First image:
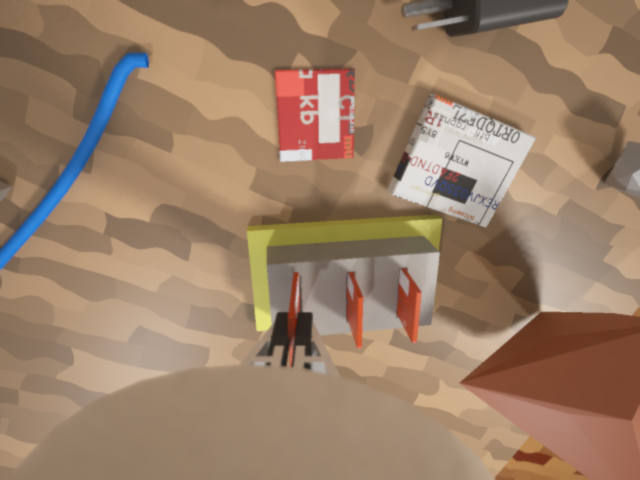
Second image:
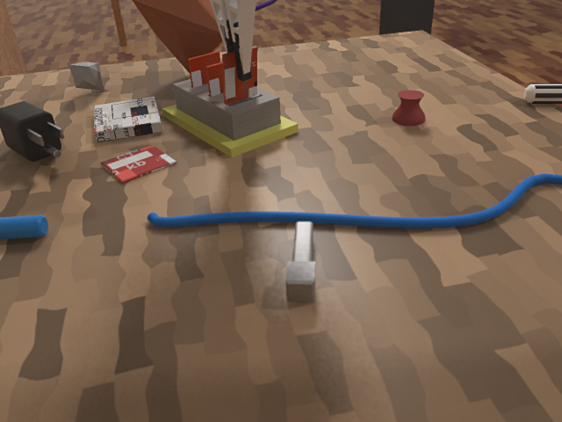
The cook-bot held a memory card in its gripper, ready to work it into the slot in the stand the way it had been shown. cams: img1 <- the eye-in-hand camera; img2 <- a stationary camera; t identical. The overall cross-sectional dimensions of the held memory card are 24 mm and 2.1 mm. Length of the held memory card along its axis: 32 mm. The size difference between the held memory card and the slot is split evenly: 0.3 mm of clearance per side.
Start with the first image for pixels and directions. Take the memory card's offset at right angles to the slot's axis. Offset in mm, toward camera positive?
3.6 mm
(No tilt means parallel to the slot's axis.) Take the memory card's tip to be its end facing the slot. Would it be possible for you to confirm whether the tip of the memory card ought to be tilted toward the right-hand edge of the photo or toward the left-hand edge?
It ought to be tilted toward the left-hand edge.
